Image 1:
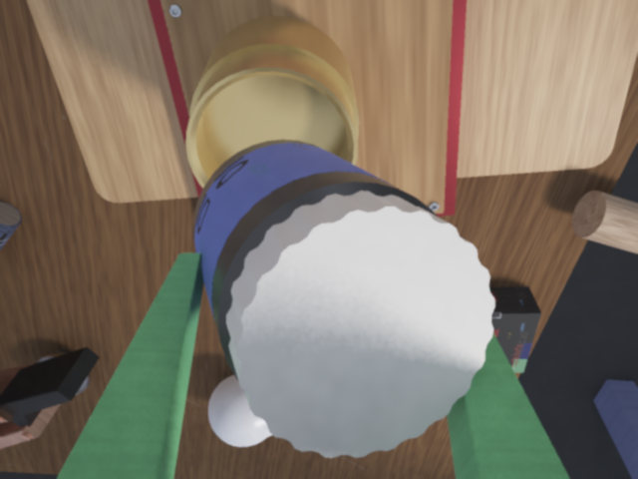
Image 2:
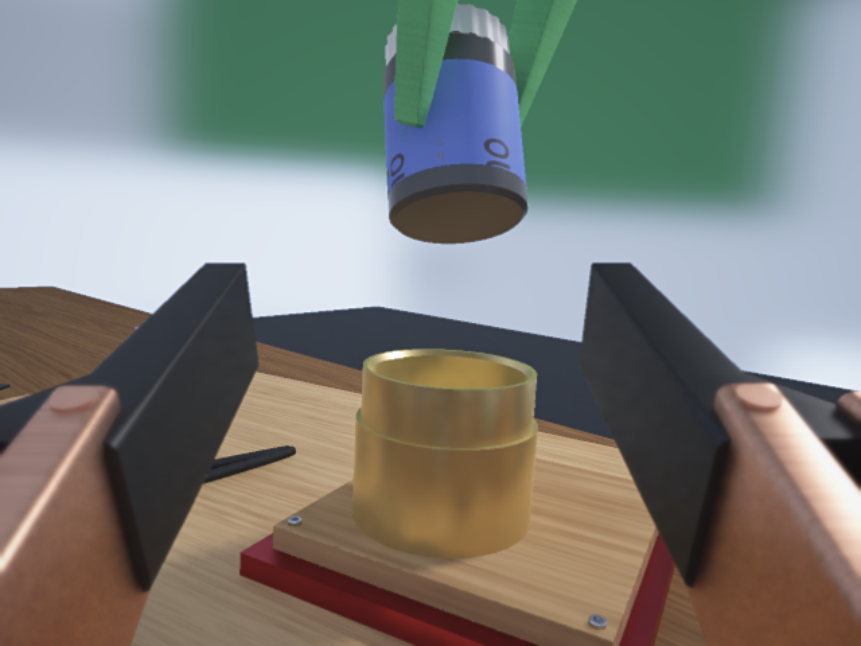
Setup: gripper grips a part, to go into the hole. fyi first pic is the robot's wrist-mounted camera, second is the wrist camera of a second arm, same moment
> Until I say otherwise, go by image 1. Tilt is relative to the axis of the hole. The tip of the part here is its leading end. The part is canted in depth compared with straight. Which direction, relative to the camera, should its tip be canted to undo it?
Toward the camera

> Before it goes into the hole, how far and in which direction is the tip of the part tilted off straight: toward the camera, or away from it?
19.7° away from the camera

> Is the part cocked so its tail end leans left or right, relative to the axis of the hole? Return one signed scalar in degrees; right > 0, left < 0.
13.5

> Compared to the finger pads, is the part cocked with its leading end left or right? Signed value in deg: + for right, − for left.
-14.7

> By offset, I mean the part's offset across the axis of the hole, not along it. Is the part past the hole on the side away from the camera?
No

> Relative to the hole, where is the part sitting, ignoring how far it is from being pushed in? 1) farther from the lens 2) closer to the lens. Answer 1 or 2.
2

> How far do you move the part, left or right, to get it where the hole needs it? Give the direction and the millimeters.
5 mm left
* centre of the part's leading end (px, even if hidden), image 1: [280, 225]
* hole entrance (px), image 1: [272, 151]
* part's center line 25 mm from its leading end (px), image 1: [302, 252]
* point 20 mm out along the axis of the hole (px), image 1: [269, 178]
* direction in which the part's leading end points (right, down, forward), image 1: [-0.29, -0.30, 0.91]
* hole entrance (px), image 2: [449, 366]
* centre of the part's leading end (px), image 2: [458, 220]
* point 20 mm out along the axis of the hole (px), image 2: [452, 314]
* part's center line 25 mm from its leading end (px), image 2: [454, 159]
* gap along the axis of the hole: 54 mm
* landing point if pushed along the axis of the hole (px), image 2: [449, 363]
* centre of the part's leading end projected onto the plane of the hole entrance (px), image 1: [286, 143]

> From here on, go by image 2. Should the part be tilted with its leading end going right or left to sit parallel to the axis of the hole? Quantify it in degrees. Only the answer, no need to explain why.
6.8 degrees left

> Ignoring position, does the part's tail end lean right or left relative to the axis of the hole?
left
